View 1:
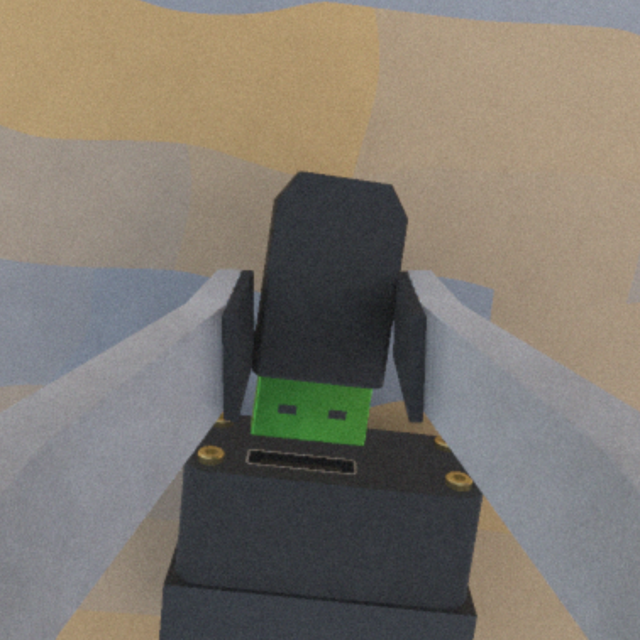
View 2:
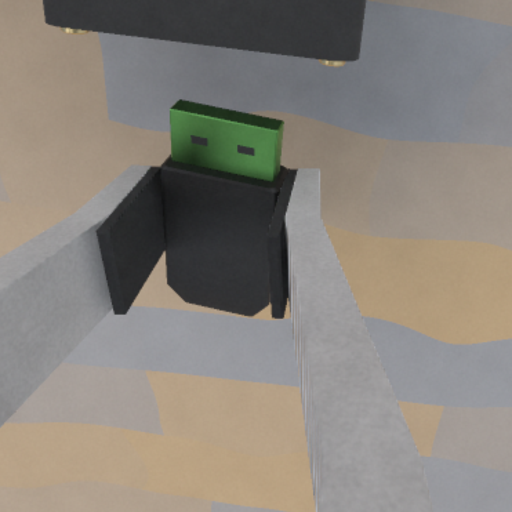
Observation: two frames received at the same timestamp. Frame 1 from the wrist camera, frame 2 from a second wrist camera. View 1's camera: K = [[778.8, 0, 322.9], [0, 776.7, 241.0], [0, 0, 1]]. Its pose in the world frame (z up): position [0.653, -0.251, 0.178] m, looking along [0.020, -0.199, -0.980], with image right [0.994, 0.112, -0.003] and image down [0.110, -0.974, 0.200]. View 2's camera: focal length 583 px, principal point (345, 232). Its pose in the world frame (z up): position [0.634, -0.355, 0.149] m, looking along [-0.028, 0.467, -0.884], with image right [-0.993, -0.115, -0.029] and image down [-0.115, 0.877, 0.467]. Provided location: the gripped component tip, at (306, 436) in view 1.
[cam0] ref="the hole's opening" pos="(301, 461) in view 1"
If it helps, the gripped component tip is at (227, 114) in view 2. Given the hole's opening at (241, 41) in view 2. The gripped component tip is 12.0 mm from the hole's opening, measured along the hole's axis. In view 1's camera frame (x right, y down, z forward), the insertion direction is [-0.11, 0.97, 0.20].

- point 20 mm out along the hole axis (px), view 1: (311, 374)
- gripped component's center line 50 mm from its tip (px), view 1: (343, 183)
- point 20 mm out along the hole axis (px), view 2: (238, 133)
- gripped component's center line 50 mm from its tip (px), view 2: (223, 296)
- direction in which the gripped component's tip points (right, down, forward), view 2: [0.14, -0.79, -0.60]
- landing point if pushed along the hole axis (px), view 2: (228, 53)
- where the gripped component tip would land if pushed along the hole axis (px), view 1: (300, 492)
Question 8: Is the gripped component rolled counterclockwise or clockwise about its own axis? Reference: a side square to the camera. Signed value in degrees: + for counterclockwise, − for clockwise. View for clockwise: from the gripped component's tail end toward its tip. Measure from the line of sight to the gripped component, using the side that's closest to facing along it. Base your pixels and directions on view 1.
+9
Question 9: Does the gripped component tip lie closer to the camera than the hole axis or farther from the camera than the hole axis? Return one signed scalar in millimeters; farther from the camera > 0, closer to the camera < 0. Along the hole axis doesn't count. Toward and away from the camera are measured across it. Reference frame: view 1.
-12.6
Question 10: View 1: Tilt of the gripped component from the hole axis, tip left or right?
left
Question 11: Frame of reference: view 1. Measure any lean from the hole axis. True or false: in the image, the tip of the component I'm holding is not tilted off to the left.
False
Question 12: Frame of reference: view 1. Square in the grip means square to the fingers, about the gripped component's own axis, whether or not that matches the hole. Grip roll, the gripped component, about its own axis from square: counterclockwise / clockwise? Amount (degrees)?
counterclockwise, 8 degrees
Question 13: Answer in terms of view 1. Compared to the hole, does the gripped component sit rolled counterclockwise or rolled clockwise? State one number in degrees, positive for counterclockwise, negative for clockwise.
+7
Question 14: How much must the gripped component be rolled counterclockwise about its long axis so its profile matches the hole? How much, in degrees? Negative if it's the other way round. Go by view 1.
-7
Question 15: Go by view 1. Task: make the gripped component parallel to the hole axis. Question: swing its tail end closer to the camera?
yes
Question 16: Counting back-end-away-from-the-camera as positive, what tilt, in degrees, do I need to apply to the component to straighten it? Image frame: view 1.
-9 degrees
